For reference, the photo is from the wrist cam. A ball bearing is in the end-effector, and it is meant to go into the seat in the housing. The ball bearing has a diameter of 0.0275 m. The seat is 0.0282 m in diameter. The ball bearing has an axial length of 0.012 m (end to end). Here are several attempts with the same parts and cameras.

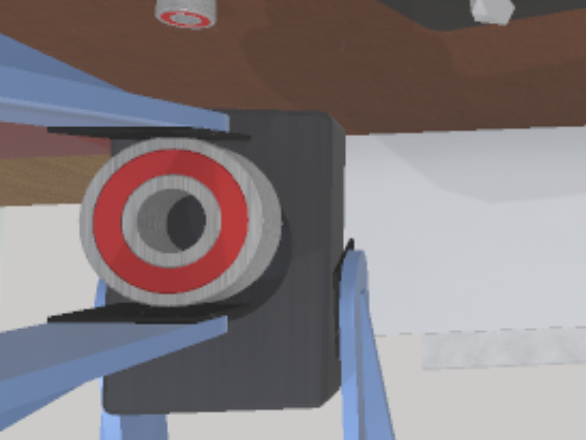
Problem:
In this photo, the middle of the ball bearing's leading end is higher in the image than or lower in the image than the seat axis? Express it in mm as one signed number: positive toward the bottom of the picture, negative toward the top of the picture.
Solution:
-4.0
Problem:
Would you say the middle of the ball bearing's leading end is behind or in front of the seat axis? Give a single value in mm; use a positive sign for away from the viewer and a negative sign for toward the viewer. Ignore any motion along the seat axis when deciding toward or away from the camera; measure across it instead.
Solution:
-0.4

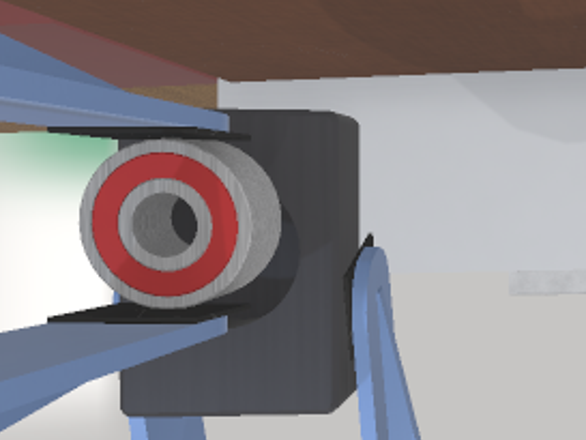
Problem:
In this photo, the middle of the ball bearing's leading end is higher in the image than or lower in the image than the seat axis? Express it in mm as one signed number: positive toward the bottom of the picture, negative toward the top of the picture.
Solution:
-6.4
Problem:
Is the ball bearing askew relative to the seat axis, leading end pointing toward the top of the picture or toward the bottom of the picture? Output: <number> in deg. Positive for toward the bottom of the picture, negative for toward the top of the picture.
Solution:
-2

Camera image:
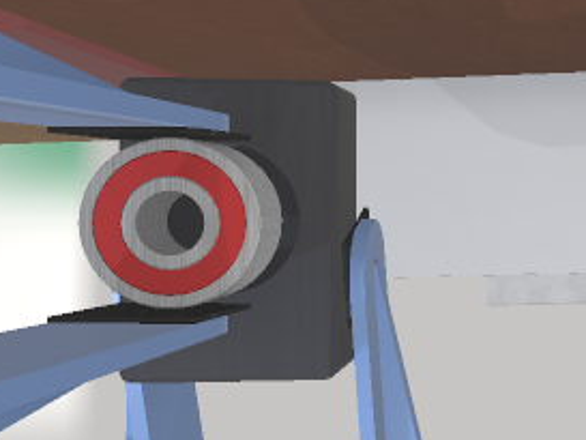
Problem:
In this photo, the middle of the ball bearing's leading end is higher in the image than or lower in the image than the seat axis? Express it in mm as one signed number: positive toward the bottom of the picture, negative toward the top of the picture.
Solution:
0.0
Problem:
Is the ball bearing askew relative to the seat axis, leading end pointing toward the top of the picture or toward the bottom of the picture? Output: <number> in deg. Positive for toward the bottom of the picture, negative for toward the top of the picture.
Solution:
0
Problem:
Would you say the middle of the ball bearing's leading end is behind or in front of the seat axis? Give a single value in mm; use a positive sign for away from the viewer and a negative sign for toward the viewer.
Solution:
0.0

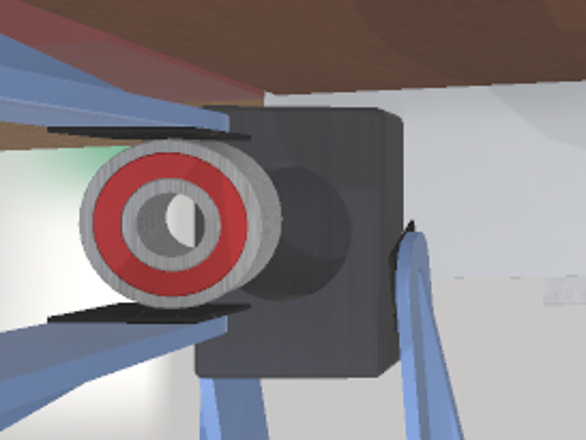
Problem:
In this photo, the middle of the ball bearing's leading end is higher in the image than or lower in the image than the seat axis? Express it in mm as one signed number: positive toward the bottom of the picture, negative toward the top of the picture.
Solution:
-4.1
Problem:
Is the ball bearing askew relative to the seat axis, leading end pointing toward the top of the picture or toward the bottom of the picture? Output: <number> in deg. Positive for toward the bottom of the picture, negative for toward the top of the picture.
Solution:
-4
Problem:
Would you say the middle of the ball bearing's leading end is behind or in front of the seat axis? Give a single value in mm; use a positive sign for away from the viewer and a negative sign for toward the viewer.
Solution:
3.6

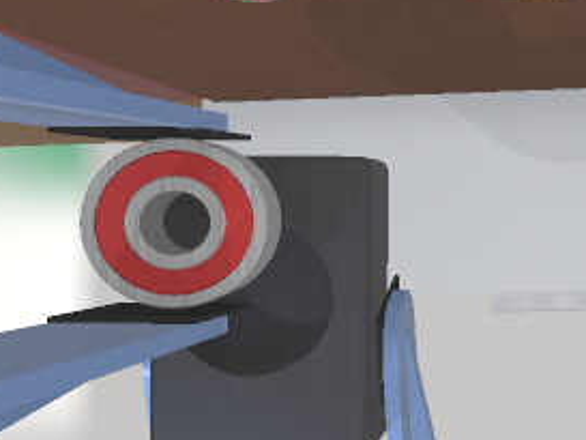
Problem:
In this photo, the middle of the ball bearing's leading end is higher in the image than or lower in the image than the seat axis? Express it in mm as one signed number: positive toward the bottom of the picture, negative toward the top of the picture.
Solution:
-15.5
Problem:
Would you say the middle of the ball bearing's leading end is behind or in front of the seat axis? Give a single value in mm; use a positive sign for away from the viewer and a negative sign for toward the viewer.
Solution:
4.3

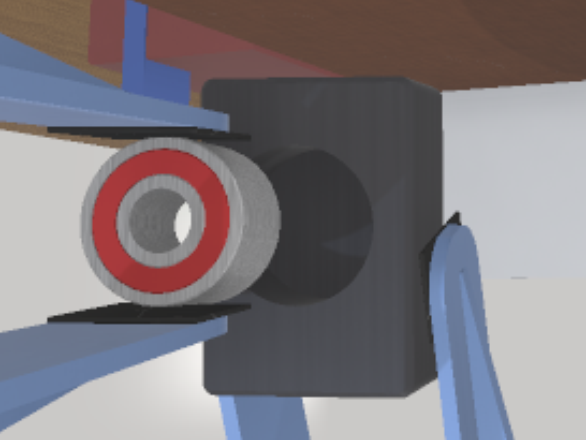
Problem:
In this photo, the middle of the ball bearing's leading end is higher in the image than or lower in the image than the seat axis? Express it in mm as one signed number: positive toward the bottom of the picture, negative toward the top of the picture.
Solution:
-1.3
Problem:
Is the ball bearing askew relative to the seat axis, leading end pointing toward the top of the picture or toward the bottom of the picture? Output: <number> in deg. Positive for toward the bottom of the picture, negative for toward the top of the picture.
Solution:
5
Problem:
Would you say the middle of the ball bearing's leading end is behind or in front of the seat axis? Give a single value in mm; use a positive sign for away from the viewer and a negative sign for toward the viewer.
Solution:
15.0

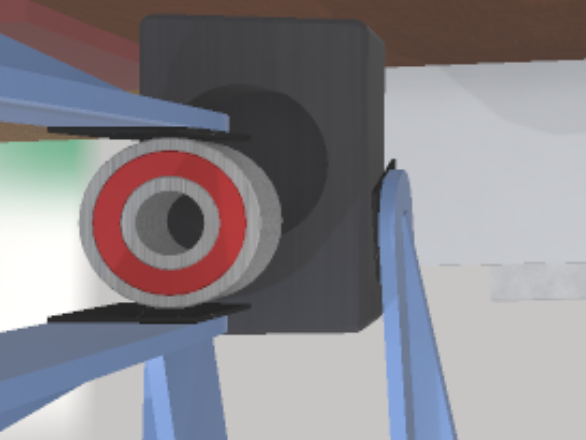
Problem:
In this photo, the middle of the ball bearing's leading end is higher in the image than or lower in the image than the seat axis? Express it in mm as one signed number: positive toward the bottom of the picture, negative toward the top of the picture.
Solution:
10.1
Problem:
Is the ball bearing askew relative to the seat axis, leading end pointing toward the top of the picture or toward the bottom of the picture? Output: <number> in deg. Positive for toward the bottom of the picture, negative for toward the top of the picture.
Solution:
0
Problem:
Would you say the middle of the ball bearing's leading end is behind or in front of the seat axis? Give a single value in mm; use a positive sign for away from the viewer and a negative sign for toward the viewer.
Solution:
7.1

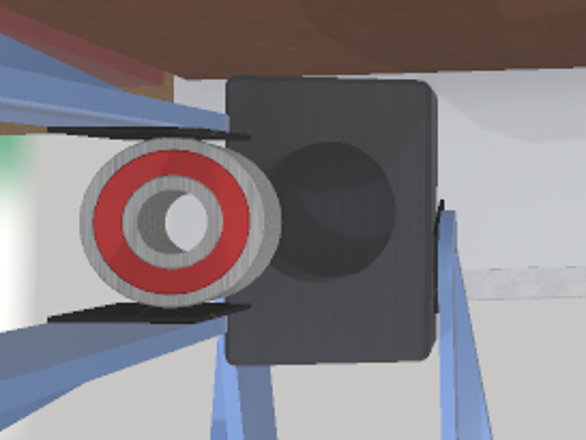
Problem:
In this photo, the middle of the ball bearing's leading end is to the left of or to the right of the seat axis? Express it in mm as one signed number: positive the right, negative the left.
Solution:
-17.1
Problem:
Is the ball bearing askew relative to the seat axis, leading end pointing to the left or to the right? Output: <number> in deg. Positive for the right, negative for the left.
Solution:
0
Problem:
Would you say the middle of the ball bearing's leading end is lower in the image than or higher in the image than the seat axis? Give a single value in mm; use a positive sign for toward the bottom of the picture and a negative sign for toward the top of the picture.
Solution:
1.6
